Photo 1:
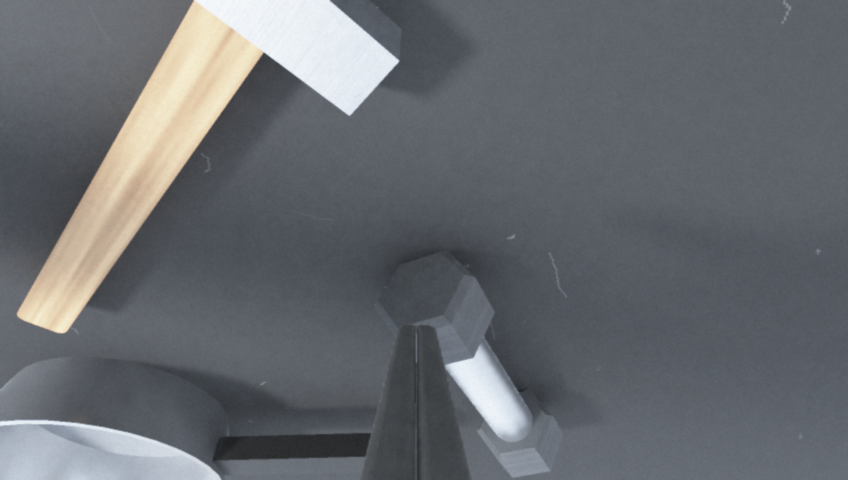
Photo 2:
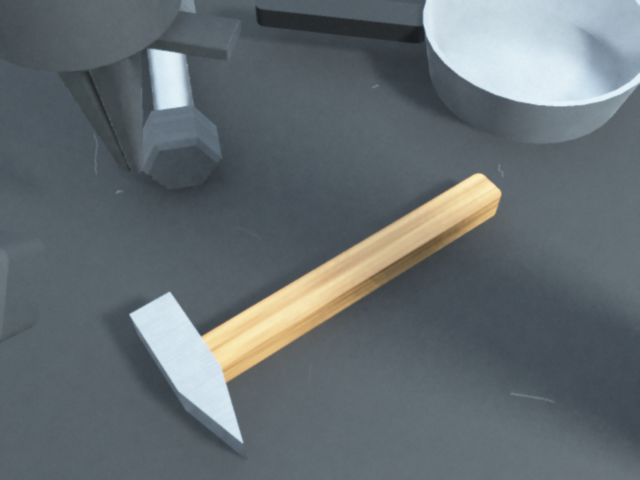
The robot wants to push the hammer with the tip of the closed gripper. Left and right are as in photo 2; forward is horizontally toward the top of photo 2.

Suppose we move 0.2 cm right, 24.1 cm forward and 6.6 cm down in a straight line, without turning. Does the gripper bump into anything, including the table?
Yes.
